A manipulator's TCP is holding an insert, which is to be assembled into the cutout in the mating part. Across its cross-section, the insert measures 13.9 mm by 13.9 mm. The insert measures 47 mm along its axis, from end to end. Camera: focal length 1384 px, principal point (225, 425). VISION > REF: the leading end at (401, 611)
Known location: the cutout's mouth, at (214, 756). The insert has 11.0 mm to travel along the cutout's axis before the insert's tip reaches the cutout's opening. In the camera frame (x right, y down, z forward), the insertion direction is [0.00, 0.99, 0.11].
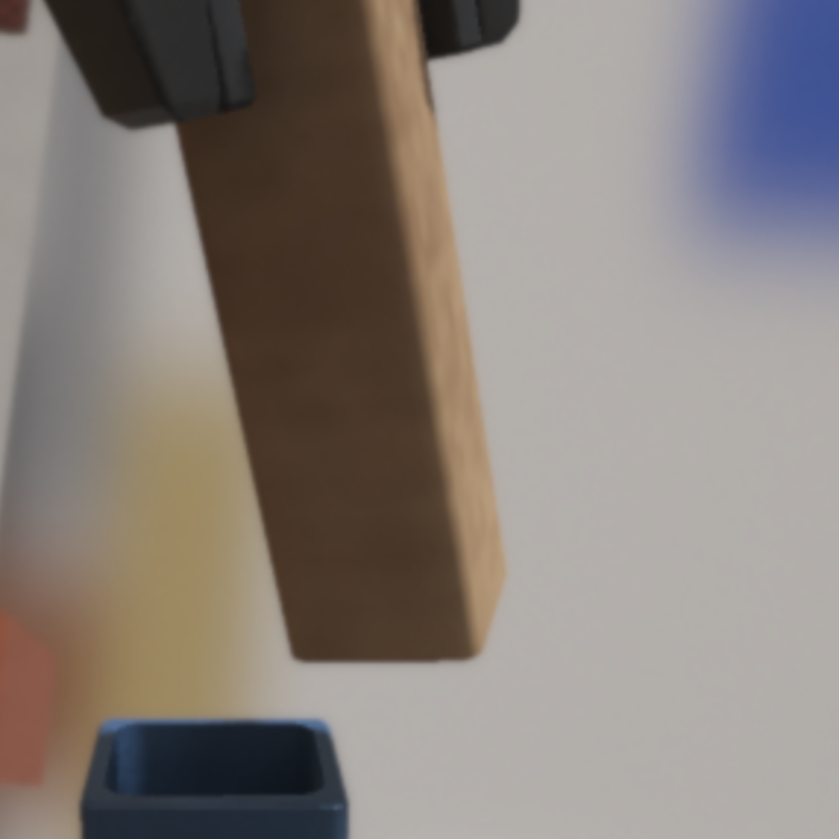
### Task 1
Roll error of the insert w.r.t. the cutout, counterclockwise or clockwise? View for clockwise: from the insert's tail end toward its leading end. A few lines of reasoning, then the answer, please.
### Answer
Across its leading end, its midline runs from (311, 613) to (495, 610)
Matched to the cutout, that would run from (308, 630) to (494, 592)
So it's rolled about 21° clockwise
=> Clockwise
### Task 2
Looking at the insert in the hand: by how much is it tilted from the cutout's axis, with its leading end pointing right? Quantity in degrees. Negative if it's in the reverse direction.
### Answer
11
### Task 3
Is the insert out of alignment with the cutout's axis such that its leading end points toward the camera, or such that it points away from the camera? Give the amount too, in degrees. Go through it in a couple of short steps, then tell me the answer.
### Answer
If it were straight, the insert would be seen about 76° from end-on
It's seen about 62° from end-on
Its tail end leans 76 - 62 = 14° toward the camera, so its leading end points away from the camera
=> Away, 14 deg
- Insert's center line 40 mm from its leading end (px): (298, 61)
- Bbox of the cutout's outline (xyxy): [101, 722, 327, 795]
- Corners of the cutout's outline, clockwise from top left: (117, 722), (311, 722), (327, 795), (101, 795)
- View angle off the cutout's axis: 70 deg
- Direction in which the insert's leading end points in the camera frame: [0.21, 0.92, 0.33]
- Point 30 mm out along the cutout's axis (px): (214, 351)
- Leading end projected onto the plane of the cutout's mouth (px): (399, 756)
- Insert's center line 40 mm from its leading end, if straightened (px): (409, 52)
